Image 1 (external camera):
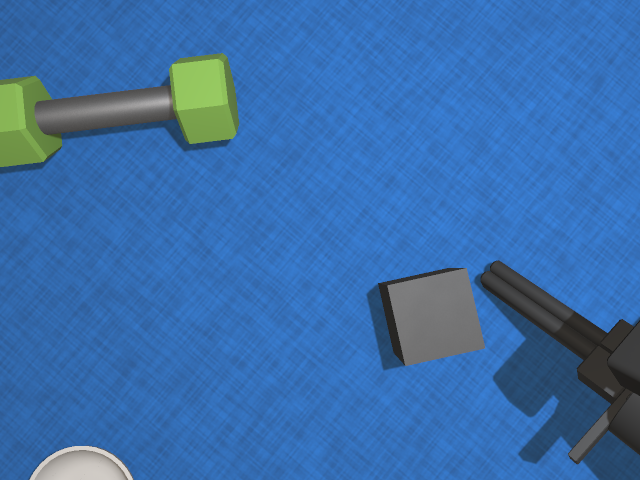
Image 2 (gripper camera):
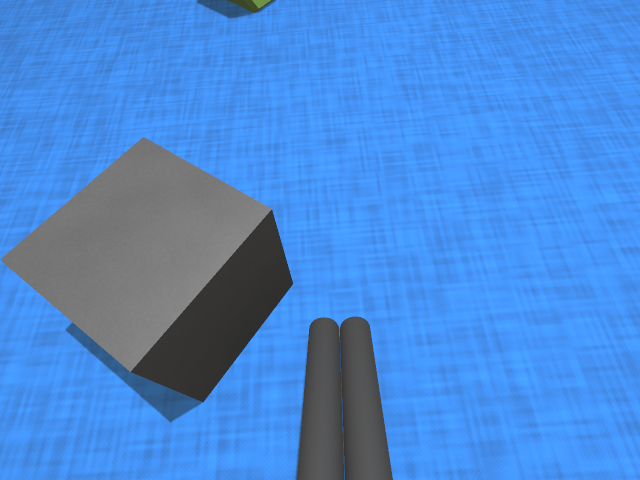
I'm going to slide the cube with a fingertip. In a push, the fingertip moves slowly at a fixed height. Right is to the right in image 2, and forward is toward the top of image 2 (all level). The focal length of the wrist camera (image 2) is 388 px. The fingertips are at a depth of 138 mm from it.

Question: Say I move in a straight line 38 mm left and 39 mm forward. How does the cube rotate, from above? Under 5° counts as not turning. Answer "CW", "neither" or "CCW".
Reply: CCW
